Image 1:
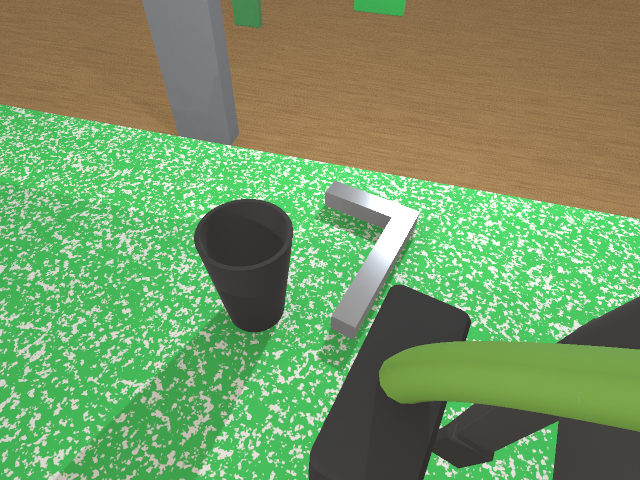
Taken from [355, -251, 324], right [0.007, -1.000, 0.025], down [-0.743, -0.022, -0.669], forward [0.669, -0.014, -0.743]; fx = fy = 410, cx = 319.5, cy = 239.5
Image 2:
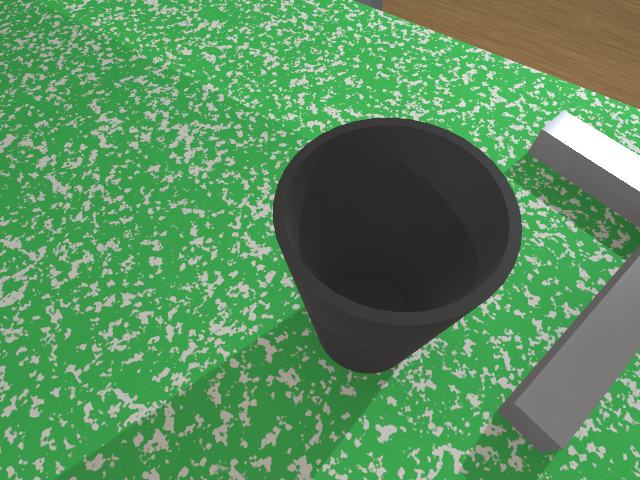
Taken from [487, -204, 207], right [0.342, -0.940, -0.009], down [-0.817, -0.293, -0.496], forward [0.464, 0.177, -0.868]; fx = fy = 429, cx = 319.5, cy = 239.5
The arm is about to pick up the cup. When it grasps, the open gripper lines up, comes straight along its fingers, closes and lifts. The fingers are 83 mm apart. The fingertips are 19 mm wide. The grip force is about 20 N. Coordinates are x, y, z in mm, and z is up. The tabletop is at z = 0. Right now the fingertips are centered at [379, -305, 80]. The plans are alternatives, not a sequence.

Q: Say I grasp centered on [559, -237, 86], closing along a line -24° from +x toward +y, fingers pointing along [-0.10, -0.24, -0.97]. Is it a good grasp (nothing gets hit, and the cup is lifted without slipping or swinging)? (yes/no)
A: no

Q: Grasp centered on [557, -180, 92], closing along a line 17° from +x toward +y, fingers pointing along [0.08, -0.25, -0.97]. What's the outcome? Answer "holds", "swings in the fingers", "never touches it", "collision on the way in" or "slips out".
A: holds

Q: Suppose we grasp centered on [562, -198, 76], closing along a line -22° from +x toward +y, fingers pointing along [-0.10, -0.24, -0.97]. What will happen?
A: It's held firmly, and lifts cleanly.

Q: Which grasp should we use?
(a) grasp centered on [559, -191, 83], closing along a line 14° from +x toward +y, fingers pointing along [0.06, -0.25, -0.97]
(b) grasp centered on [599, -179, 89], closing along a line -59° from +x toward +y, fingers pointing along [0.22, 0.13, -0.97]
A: (a)

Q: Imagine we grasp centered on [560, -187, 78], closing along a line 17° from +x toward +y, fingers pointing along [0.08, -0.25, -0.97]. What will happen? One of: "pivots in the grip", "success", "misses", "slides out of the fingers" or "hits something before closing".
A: success

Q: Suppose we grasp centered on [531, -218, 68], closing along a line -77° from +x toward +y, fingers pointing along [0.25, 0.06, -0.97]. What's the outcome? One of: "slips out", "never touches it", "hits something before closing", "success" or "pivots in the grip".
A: slips out

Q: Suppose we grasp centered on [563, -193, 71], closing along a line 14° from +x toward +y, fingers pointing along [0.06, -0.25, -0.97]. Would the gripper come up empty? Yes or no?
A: No

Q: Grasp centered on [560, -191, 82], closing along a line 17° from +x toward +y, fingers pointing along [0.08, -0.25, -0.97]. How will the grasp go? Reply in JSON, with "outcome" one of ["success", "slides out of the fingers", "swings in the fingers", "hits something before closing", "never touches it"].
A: {"outcome": "success"}
